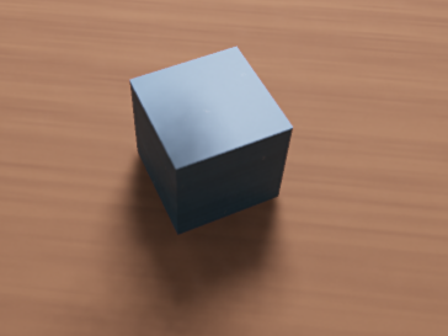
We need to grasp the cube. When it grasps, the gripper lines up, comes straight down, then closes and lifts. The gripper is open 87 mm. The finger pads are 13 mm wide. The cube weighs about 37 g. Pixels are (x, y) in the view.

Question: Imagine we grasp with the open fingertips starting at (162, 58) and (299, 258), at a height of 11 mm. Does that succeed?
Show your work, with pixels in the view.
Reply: Way in: clear.
The fingers overlap it by 23 mm from their tips.
Width at the pads: 34 mm
Once gripped, the pads press on it head-on.
Weight: about 37 g
Center of mass: (207, 140), 6 mm horizontally from the middle of where it's gripped
The pads can hold that.
Answer: Yes.
